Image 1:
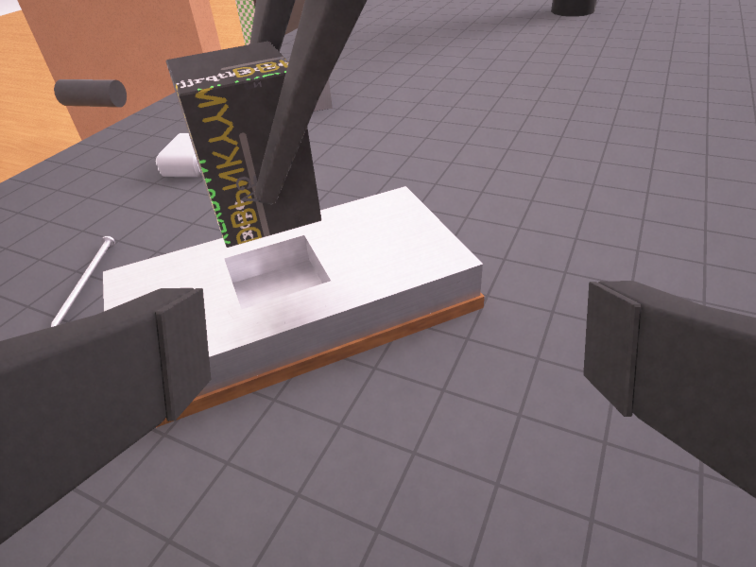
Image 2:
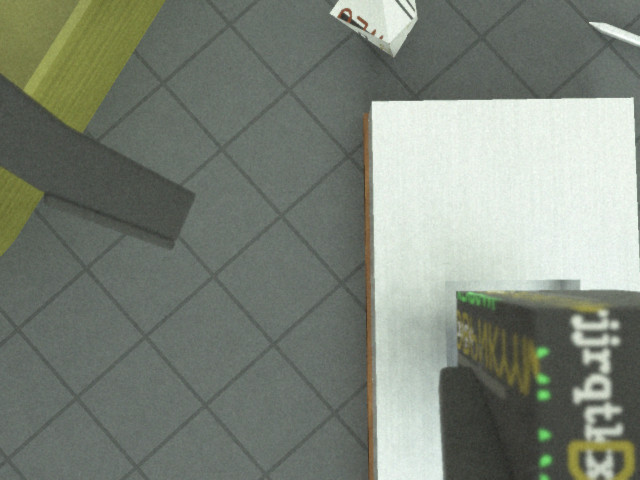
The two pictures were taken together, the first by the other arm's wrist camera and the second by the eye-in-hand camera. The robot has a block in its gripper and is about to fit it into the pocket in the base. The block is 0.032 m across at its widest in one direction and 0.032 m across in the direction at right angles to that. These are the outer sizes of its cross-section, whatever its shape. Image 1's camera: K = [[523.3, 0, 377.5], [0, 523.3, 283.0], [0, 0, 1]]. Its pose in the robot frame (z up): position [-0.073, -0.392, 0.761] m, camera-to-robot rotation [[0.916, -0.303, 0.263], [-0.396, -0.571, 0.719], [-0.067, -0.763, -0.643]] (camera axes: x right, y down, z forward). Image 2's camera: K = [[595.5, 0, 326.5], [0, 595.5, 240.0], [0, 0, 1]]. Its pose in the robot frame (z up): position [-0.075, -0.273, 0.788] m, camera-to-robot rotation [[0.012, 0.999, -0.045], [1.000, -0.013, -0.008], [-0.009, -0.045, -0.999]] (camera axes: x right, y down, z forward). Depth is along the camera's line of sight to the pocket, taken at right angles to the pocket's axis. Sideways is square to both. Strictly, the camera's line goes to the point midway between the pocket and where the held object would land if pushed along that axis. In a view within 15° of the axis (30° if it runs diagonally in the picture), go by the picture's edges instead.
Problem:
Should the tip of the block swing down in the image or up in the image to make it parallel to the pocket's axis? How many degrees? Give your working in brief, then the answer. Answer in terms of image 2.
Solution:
Tip at [536, 369]
30 mm back along its center line: [601, 403]
If it were straight, that would be at [604, 403]
The difference has a component of 1.7 px down in the image
At about 6.59 px/mm, that's 1.7 / 6.59 = 0.3 mm
Its rear end leans asin(0.3 / 30) = 1° that way, so its tip points up in the image
Final answer: down, 1°
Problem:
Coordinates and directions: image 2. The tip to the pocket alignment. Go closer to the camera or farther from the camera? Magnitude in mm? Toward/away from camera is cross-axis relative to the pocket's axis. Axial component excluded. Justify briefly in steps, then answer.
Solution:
Image 2: tip at [536, 369], pocket at [514, 348]
Image 1: tip at [263, 210], pocket at [275, 269]
Let g be the gap along the axis, d the offset away from image 2's camera, and s the offset downward in image 2
s ≈ 2.2 mm
In image 2 it looks 5.5 mm out along the axis: 0.31 g + 0.95 d - 0.02 s = 5.5
In image 1 it looks 20.6 mm out along the axis: 0.8 g + 0.56 d - 0.2 s = 20.6
Solving: g = 28.8 mm, d = -3.6 mm
Final answer: farther, 3.6 mm
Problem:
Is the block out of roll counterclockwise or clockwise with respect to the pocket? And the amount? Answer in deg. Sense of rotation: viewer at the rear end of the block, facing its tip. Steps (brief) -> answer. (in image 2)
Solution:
Across its tip, its midline runs from [534, 292] to [538, 447]
Matched to the pocket, that would run from [534, 292] to [538, 447]
So it's rolled about 0°
Final answer: 0°
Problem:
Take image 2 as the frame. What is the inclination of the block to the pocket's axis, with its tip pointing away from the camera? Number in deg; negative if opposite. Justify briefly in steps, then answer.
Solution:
Tip at [536, 369]
30 mm back along its center line: [601, 403]
If it were straight, that would be at [604, 403]
The difference has a component of 2.9 px closer to the camera
At about 6.67 px/mm, that's 2.9 / 6.67 = 0.4 mm
Its rear end leans asin(0.4 / 30) = 1° that way, so its tip points farther from the camera
Final answer: 1
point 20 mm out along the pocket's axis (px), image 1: [264, 226]
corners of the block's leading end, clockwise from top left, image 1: [211, 201], [294, 179], [320, 221], [227, 247]
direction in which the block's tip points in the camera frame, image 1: [0.06, 0.75, 0.65]
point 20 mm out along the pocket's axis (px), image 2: [542, 360]
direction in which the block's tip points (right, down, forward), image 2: [0.03, 0.04, 1.00]
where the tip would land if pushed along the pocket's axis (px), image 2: [497, 349]
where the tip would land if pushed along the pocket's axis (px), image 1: [279, 275]
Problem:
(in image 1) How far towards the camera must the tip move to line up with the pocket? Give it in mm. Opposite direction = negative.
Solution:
-4.2
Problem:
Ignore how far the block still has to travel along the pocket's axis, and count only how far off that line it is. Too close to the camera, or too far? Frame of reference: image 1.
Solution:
Too close.
